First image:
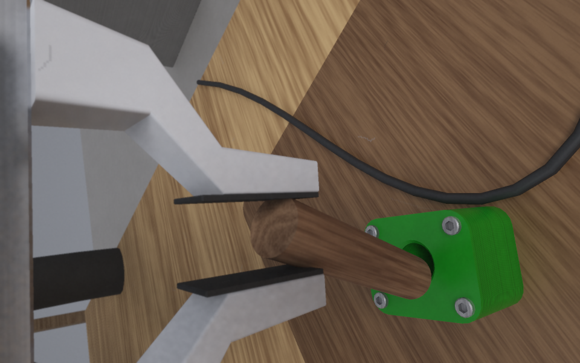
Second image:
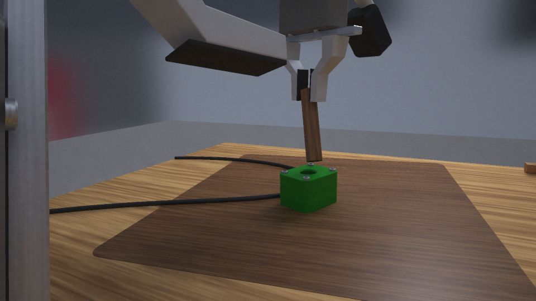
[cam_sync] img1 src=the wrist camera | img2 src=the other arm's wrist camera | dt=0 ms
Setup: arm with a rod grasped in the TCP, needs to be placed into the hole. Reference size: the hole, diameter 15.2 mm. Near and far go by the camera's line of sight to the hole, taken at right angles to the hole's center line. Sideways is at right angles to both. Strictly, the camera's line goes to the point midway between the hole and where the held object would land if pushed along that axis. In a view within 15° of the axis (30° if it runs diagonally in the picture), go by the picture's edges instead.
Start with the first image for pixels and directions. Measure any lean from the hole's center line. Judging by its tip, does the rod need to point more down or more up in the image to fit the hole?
up
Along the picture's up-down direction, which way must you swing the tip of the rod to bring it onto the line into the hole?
Upward
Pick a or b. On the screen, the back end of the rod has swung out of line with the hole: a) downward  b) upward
b
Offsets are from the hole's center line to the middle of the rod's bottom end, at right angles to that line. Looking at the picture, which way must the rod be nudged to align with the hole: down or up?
Up
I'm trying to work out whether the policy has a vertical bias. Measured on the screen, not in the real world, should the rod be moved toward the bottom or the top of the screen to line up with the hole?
Top
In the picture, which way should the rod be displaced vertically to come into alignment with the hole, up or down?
Up
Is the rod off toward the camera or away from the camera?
toward the camera
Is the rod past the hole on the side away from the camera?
No
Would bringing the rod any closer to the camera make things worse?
Yes
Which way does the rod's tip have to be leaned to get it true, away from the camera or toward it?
Toward
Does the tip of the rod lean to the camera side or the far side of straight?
It leans to the far side, by 16°.
